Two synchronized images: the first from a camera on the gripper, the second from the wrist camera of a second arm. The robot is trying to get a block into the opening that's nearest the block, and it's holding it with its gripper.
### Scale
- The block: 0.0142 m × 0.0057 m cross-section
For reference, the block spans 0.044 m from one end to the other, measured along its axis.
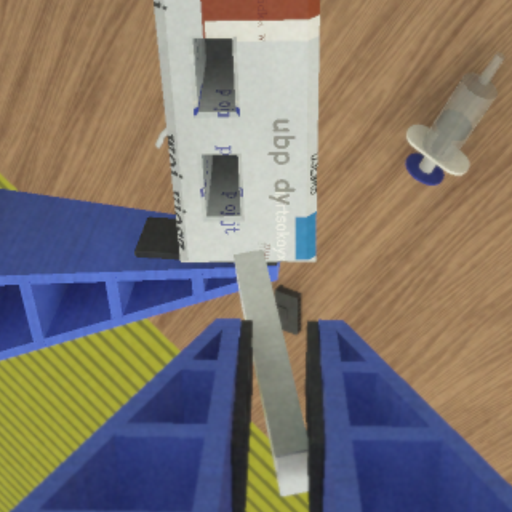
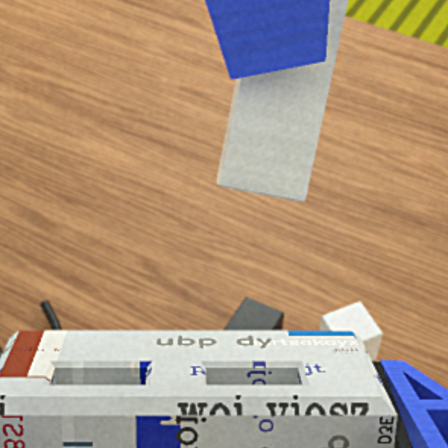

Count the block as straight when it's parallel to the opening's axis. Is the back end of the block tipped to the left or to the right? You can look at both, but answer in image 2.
right
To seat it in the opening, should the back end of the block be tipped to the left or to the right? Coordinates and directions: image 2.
left
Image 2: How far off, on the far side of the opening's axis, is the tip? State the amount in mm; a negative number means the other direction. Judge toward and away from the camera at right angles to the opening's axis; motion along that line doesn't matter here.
7.4
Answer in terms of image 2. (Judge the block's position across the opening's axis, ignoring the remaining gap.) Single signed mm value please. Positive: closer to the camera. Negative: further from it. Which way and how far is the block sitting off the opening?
-7.4
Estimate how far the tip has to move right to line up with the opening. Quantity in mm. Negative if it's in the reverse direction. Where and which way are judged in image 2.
0.0
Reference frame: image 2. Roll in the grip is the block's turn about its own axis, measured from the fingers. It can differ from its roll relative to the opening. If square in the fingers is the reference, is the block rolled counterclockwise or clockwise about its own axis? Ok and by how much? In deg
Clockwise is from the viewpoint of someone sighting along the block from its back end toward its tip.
4° counterclockwise
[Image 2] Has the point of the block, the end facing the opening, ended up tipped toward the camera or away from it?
Toward the camera
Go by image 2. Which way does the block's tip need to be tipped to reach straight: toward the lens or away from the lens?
Away from the lens, by 12°.
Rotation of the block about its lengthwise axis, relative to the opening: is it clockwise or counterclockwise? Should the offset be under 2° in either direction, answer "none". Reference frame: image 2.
Counterclockwise
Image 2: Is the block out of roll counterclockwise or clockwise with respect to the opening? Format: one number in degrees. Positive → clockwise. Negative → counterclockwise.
-4
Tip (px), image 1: (251, 274)
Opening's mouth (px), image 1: (221, 188)
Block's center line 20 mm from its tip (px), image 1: (269, 357)
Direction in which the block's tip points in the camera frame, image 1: [-0.18, -0.76, 0.63]
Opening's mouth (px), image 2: (253, 372)
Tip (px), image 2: (259, 193)
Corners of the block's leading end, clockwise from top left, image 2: (215, 184), (297, 199), (304, 202), (220, 186)
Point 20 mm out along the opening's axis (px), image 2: (257, 261)
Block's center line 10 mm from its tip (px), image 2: (272, 132)
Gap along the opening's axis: 29.4 mm
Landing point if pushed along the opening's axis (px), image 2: (254, 355)
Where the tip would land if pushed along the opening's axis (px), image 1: (255, 190)
